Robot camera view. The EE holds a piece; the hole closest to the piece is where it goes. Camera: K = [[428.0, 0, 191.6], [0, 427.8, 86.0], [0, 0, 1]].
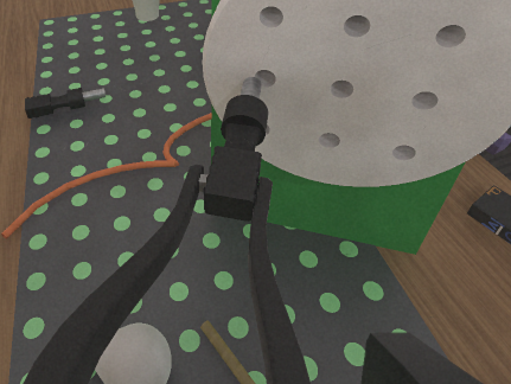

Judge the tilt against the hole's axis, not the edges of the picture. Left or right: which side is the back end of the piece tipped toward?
Right

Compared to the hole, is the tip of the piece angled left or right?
Left.

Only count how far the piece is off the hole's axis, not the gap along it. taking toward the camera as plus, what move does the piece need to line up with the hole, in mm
+3.3 mm

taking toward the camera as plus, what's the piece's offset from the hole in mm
-3.3 mm

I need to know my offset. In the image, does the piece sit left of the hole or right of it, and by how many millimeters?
Left of it, 4.5 mm

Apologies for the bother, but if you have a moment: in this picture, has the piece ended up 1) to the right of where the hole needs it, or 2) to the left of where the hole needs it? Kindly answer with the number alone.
2
